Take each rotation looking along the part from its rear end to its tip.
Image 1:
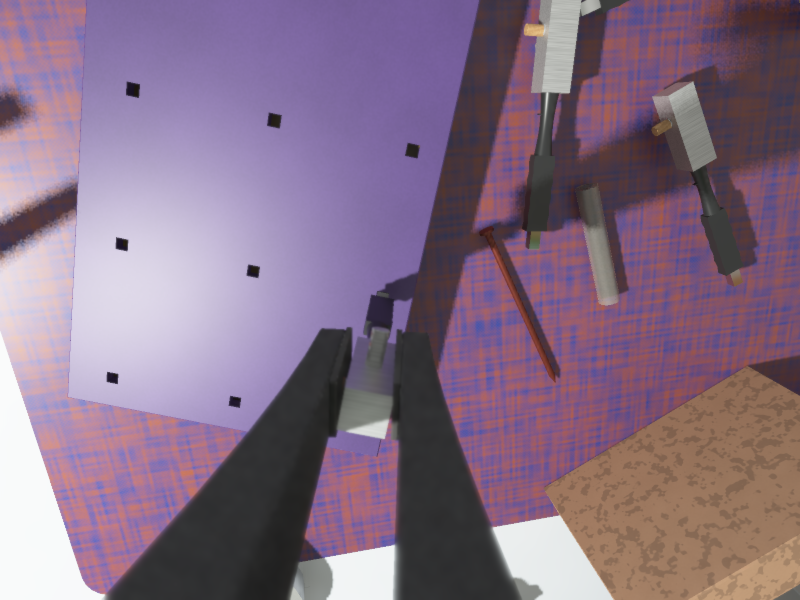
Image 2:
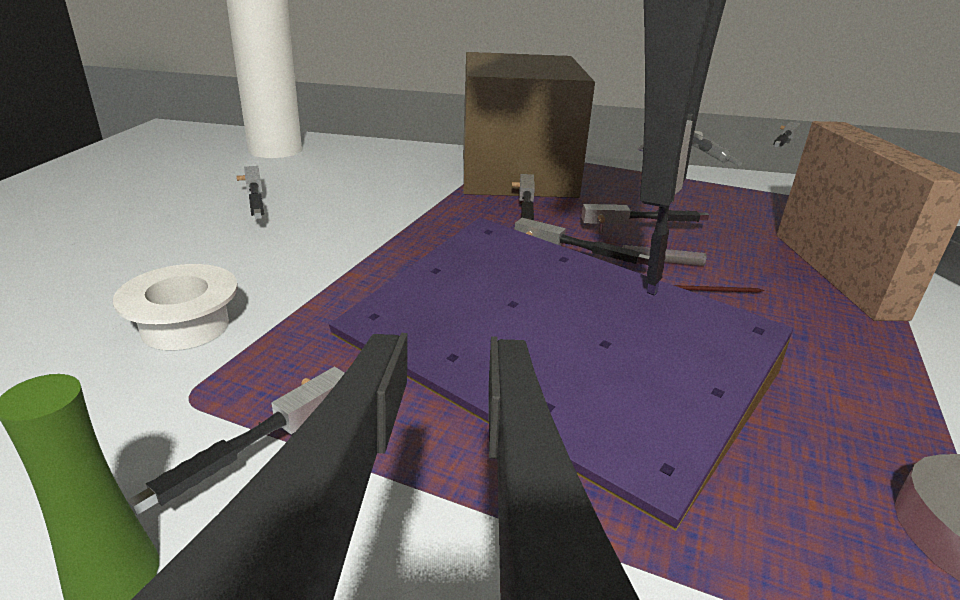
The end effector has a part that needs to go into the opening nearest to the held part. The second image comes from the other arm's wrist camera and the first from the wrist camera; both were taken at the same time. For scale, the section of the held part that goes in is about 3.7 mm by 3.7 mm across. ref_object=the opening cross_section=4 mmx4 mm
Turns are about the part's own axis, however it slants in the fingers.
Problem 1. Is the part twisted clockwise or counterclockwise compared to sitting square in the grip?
clockwise
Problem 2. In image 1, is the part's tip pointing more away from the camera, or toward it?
away
